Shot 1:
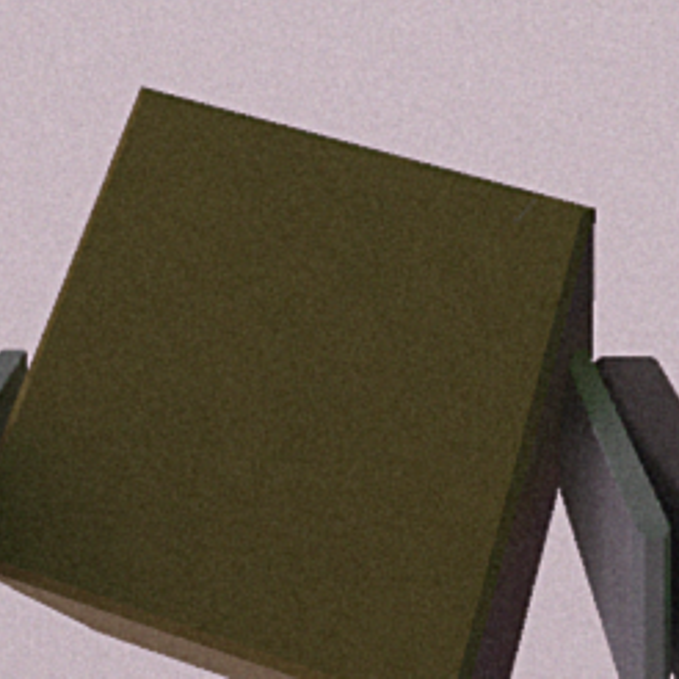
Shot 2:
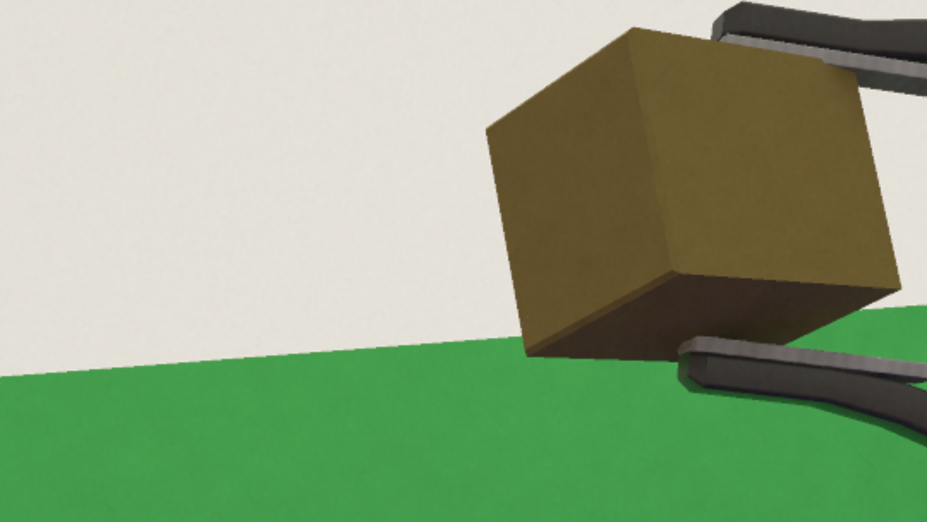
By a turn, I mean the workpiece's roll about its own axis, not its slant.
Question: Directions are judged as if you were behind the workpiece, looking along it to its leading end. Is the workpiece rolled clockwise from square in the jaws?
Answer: yes

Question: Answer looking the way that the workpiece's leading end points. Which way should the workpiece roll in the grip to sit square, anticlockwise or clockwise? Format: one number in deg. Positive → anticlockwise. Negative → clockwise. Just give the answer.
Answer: 17.9

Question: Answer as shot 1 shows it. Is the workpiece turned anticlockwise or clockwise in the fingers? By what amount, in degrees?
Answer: 17.9° clockwise
